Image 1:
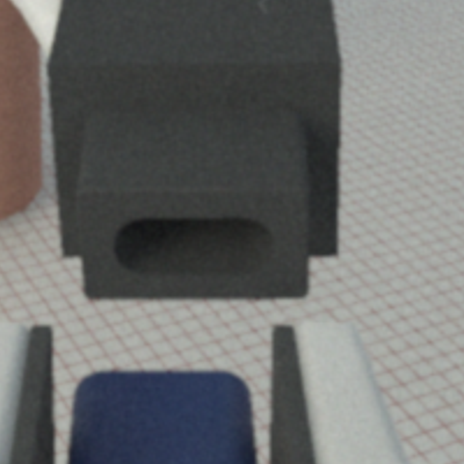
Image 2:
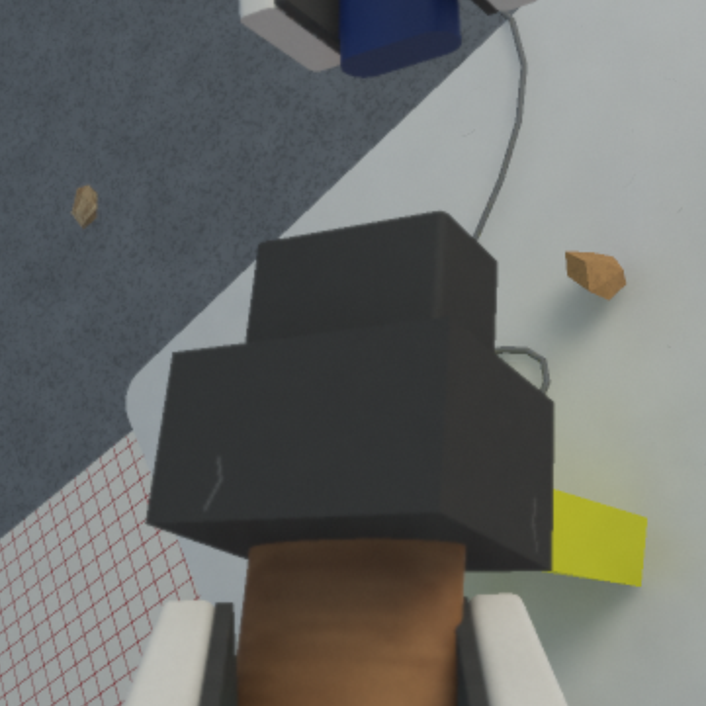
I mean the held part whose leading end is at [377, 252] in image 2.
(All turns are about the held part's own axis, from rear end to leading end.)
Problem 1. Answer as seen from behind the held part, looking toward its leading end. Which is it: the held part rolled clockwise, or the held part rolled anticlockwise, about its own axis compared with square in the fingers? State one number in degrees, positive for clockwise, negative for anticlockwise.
-30
